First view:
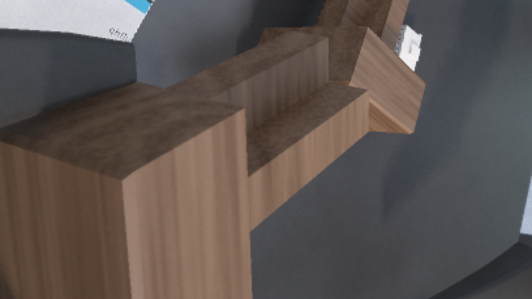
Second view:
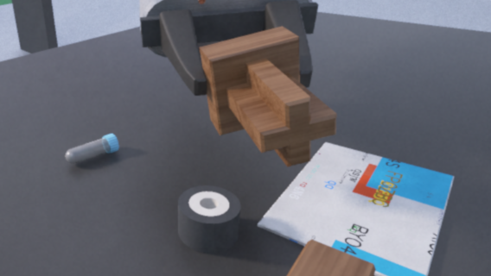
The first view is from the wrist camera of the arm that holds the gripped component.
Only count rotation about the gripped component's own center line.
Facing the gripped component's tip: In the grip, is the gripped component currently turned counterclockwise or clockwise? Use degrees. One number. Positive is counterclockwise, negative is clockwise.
+8
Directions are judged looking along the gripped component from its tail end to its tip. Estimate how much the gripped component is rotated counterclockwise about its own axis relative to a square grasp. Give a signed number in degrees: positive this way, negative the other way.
-8
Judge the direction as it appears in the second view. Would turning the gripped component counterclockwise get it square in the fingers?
no
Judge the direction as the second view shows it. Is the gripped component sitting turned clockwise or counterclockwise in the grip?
counterclockwise
